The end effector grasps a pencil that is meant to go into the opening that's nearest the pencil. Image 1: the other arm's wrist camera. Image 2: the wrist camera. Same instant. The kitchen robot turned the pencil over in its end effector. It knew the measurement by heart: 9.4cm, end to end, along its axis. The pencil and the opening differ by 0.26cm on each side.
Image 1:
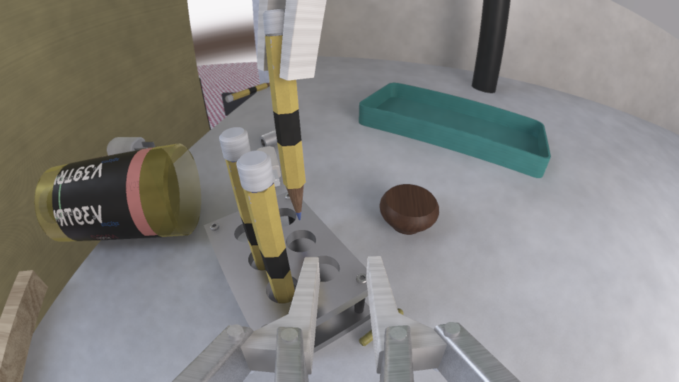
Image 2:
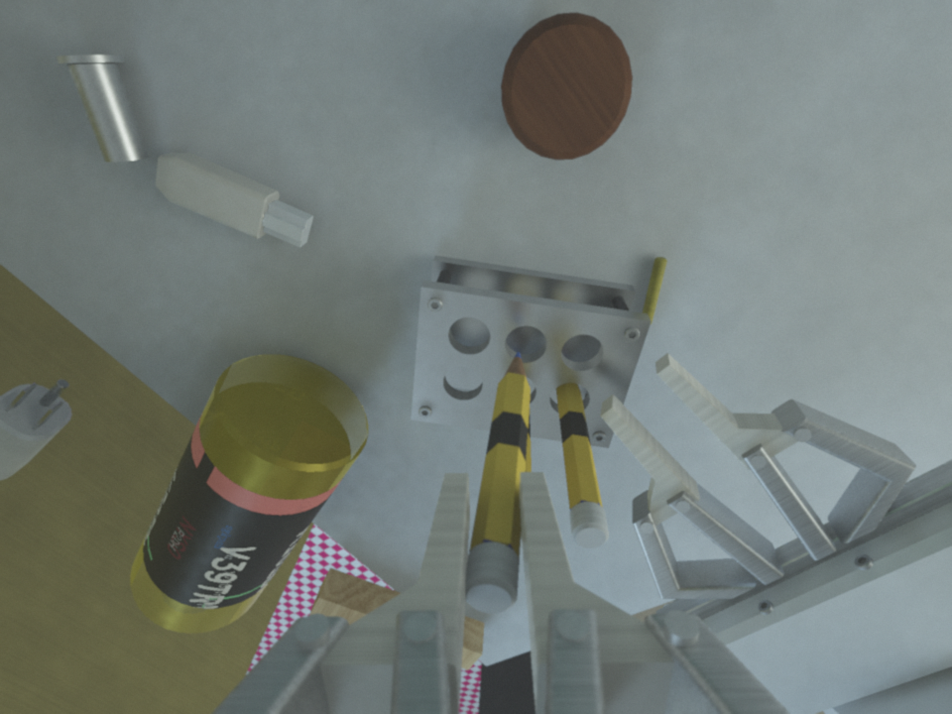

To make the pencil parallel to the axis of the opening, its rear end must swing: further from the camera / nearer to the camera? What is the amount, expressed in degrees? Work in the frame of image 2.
1 deg further
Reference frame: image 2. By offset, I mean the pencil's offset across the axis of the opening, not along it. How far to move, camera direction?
2.7 mm away from the camera.
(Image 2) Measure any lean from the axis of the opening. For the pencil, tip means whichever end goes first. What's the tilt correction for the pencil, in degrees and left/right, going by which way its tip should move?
3° left
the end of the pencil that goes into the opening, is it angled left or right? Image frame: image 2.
right
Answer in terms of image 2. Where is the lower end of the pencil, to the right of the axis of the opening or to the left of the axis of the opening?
Left
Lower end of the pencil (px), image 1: [299, 219]
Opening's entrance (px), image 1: [300, 240]
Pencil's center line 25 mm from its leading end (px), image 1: [293, 175]
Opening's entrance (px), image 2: [525, 344]
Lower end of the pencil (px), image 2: [518, 353]
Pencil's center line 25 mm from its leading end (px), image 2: [513, 392]
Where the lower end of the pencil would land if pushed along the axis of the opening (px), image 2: [518, 338]
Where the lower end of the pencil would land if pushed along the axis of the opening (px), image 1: [301, 235]
